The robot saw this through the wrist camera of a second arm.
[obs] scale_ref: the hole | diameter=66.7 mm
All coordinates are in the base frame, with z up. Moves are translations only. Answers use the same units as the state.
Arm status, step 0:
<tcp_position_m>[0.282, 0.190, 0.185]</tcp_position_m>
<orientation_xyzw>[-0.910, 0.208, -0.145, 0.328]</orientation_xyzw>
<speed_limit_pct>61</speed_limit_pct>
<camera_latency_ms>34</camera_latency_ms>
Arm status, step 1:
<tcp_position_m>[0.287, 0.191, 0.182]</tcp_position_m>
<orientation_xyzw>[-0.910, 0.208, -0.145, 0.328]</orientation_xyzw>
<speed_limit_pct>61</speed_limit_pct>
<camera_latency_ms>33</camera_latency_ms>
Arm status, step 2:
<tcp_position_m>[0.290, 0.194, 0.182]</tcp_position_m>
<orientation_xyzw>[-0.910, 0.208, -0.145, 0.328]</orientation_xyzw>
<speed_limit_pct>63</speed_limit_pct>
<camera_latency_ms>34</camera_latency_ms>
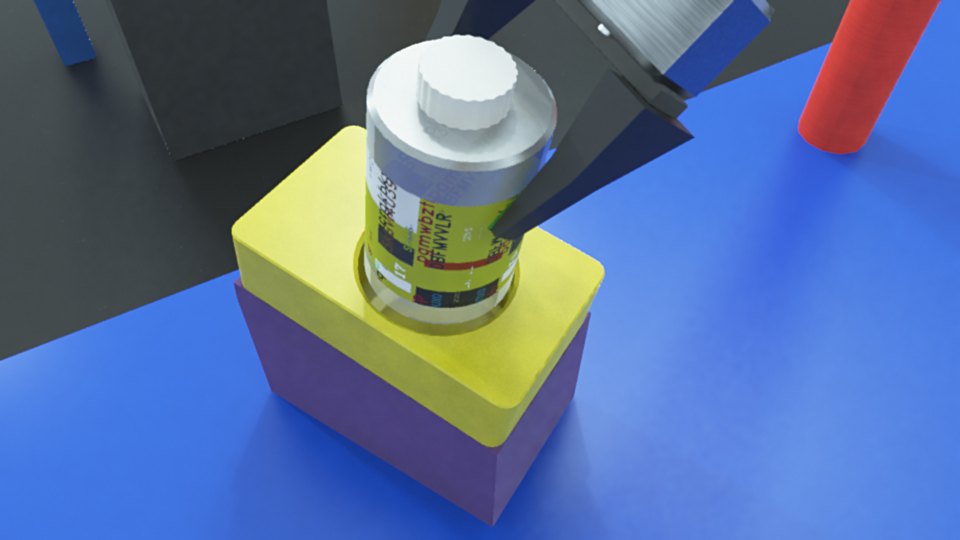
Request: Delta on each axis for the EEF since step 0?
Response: [0.008, 0.004, -0.003]
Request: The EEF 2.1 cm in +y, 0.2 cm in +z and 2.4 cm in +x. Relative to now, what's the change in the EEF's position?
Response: [0.024, 0.021, 0.002]
